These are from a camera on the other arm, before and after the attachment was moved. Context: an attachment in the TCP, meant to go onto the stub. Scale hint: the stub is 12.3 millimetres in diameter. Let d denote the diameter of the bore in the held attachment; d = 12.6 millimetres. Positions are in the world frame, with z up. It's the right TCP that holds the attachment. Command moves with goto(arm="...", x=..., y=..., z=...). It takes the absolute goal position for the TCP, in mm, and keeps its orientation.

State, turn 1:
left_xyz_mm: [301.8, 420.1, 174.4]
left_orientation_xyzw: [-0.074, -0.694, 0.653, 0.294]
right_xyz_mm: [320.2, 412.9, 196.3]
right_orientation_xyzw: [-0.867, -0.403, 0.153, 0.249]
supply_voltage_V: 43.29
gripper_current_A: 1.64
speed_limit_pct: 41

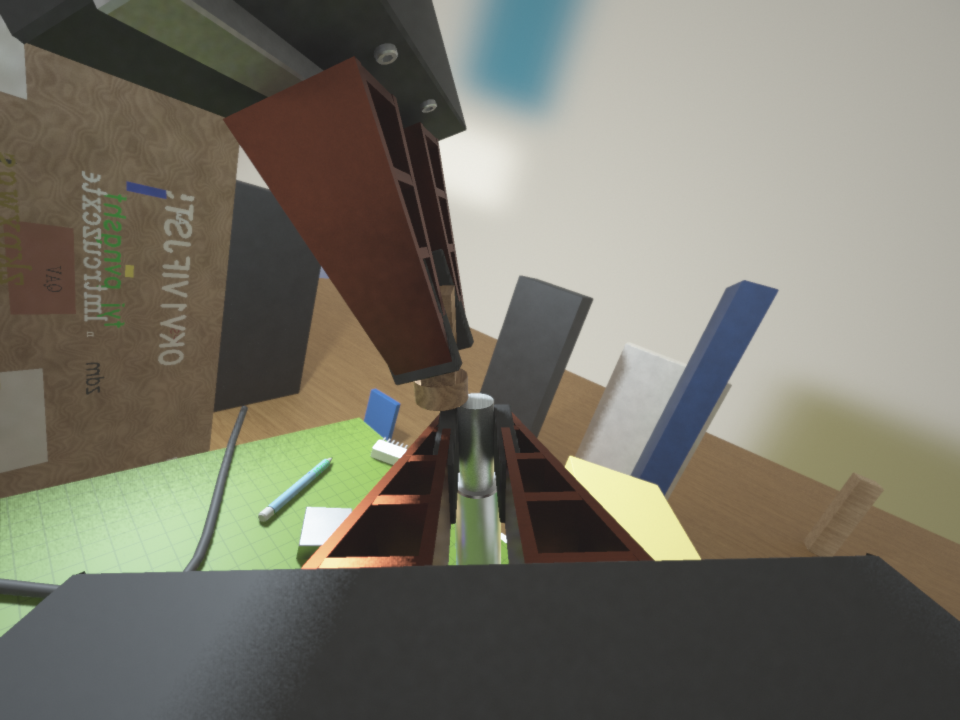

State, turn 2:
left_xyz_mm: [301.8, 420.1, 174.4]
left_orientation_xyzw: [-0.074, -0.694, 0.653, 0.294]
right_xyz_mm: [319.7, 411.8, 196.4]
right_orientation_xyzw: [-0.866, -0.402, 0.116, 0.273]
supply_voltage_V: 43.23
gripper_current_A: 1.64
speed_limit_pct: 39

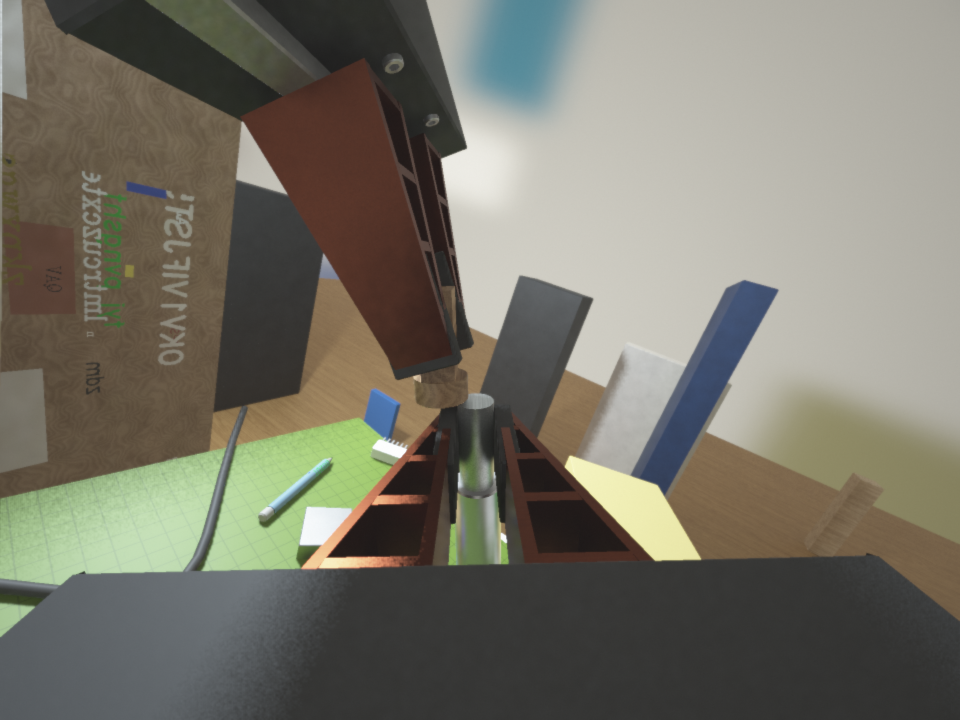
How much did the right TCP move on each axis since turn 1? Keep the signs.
[-0.5, -1.1, 0.1]
